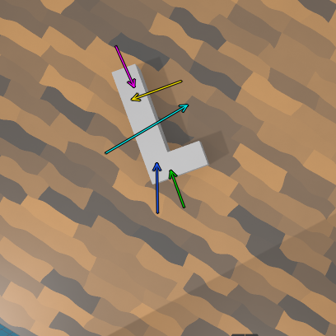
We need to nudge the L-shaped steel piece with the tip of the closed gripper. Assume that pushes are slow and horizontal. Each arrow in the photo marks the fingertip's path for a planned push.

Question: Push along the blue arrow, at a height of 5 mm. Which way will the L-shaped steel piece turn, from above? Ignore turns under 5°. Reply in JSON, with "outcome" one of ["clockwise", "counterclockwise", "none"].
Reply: {"outcome": "none"}
